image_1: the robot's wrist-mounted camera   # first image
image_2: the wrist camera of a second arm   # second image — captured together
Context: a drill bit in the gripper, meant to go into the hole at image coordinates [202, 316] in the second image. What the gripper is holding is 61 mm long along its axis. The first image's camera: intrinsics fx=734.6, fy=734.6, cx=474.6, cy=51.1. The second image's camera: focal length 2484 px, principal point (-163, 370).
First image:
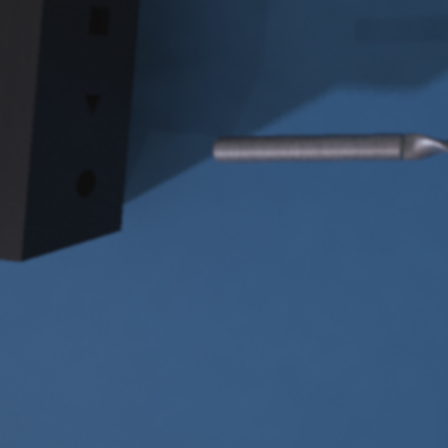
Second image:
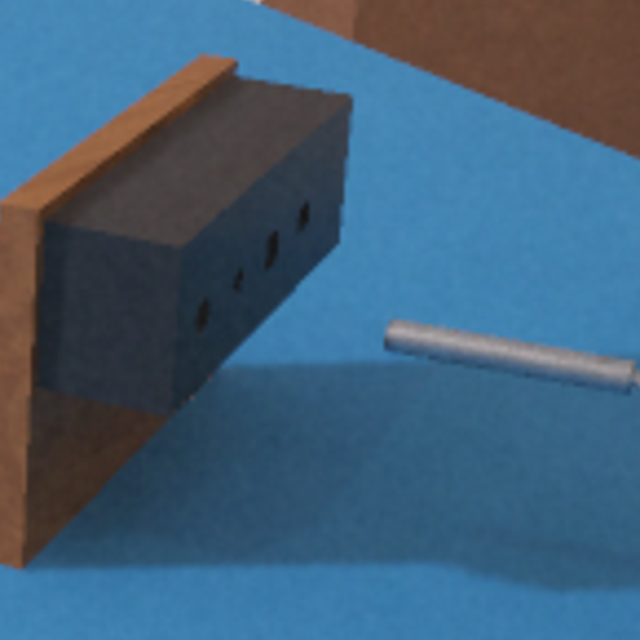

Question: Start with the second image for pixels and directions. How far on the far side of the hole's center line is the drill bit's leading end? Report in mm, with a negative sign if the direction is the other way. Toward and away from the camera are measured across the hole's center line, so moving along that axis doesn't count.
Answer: 6

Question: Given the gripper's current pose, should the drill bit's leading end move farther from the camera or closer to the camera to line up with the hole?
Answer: closer

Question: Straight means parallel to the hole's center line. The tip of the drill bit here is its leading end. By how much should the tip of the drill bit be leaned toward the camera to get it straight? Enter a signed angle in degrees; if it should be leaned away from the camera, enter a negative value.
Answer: -5°

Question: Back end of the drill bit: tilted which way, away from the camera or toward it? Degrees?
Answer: Away from the camera, 5°
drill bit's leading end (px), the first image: (218, 149)
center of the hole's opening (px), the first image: (86, 183)
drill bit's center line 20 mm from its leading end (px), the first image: (351, 147)
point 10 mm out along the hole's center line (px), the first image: (148, 189)
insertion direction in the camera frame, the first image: [-0.99, -0.06, 0.16]
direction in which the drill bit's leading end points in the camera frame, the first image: [-0.99, 0.03, 0.14]
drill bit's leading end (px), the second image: (387, 334)
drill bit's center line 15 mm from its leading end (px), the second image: (518, 358)
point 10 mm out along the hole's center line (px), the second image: (284, 333)
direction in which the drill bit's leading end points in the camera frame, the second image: [-0.92, -0.18, 0.35]
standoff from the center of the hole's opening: 20 mm
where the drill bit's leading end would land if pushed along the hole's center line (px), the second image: (222, 300)
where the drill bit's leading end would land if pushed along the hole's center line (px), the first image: (91, 138)
